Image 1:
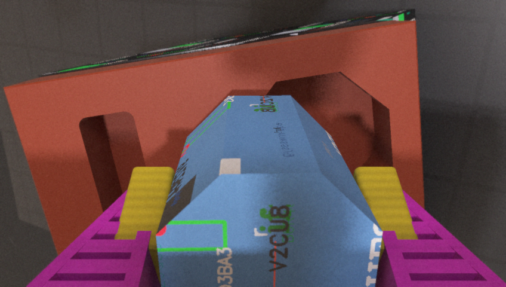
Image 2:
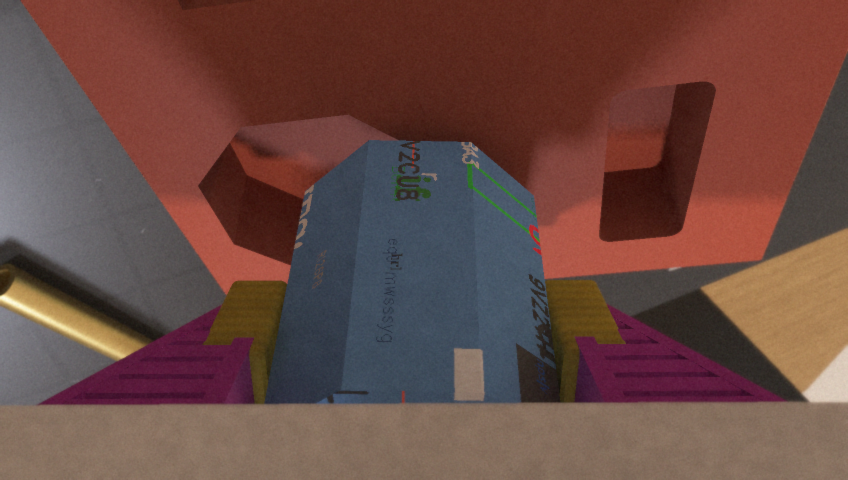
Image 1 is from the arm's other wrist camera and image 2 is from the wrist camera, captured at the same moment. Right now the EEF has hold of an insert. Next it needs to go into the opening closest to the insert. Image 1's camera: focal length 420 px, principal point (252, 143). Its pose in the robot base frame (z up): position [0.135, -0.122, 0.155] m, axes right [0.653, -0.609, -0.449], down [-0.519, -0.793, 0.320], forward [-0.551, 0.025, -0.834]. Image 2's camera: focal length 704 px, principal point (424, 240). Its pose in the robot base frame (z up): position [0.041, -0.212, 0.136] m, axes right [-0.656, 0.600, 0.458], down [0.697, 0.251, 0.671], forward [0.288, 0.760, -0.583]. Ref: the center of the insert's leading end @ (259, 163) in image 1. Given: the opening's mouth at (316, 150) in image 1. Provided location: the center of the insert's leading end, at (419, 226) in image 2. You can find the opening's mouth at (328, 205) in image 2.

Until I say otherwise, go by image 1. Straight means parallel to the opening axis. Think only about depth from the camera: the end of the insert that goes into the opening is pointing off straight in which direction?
Toward the camera

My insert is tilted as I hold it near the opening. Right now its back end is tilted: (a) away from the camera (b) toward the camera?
a
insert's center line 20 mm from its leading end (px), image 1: (262, 203)
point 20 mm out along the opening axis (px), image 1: (329, 177)
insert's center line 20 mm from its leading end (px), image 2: (416, 324)
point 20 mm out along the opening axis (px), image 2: (318, 304)
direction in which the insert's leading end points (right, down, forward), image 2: [0.02, -0.73, 0.68]
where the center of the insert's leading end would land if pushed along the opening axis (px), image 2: (419, 198)
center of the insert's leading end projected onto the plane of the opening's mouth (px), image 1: (258, 156)

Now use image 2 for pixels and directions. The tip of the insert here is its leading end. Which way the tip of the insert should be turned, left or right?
It should be turned to the left.
